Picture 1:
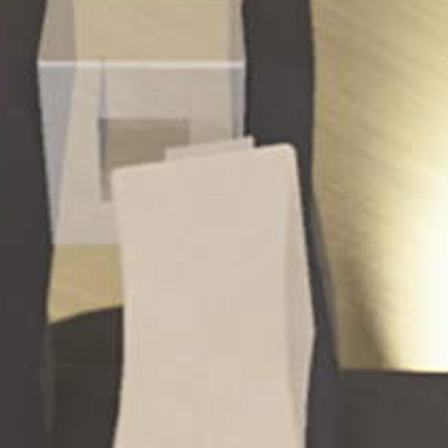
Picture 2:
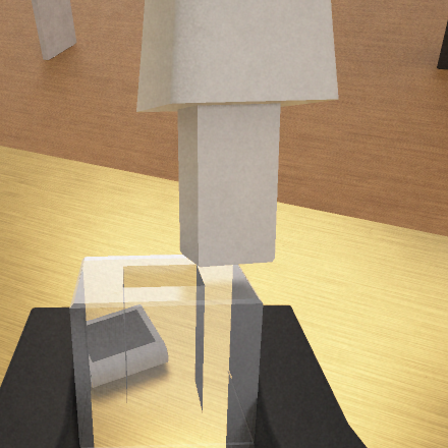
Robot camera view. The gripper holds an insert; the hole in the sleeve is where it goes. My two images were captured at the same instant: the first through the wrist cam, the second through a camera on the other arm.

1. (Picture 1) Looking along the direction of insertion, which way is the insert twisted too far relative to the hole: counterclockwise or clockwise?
counterclockwise

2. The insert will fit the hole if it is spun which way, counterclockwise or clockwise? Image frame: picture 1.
clockwise

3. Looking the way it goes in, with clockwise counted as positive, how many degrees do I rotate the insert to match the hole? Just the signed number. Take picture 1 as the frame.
+9

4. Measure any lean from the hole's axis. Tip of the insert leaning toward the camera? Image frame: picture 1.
No

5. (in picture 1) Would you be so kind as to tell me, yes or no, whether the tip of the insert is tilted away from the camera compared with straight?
Yes

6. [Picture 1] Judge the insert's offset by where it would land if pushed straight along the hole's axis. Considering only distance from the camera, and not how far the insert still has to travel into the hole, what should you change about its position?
Move it closer to the camera

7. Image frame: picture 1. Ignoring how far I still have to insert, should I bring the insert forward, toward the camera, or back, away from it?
I should bring it forward.

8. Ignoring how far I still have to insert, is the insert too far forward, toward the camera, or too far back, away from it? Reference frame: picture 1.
It's too far back.

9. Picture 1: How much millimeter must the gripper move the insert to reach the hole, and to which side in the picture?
7.4 mm to the left

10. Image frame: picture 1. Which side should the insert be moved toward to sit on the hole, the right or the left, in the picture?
left
